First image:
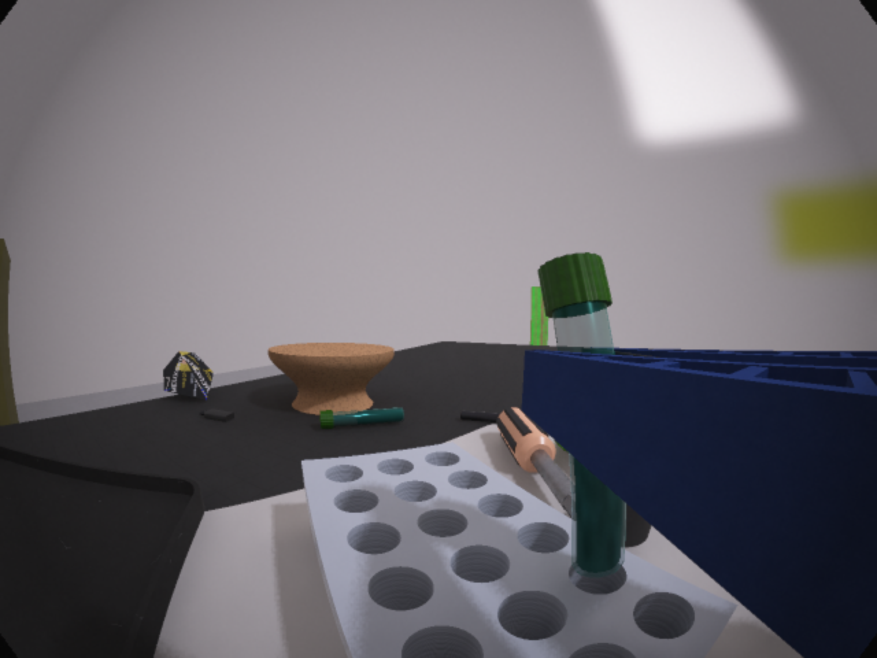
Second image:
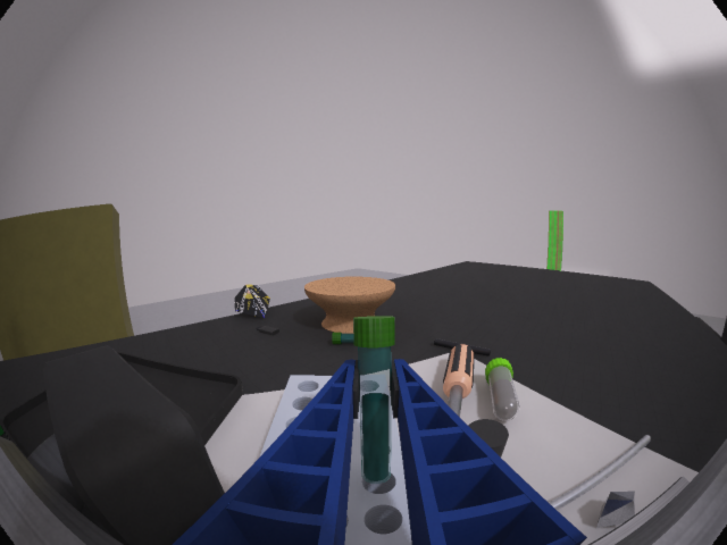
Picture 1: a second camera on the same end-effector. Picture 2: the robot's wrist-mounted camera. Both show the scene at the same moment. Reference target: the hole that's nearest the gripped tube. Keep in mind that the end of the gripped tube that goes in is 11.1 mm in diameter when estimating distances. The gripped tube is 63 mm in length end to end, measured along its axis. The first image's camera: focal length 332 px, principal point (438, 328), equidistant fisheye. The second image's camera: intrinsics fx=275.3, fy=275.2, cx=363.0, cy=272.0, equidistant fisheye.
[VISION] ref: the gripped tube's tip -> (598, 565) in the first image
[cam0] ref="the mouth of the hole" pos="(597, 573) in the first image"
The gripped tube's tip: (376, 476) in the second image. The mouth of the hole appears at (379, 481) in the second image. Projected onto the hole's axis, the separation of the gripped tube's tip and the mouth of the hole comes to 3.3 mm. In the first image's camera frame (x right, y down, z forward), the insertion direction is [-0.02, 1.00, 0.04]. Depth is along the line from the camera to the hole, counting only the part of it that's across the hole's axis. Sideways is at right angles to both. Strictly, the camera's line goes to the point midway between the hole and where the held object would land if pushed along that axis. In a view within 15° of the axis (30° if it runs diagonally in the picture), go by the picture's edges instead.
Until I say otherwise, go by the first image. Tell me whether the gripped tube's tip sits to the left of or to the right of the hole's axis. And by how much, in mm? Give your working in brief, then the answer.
Tip at (598, 565), hole at (597, 573)
Gap along the axis ≈ 3.3 mm
Pushed straight in, it lands at (594, 576)
Its miss has a component of 2.7 px left
Scale that way ≈ 4.43 px/mm
Offset = 2.7 / 4.43 = 0.6 mm
Answer: 0.6 mm left
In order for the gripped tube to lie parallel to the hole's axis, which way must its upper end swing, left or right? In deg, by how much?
13 degrees right
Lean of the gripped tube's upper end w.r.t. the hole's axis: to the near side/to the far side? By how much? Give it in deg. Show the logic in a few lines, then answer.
If it were straight, the gripped tube would be seen about 50° from end-on
It's seen about 58° from end-on
Its upper end leans 58 - 50 = 8° to the far side, so its tip points to the near side
Answer: 8 degrees to the far side
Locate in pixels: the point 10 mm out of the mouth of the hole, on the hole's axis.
(609, 539)
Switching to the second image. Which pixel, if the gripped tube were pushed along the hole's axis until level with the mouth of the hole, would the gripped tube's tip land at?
(376, 481)
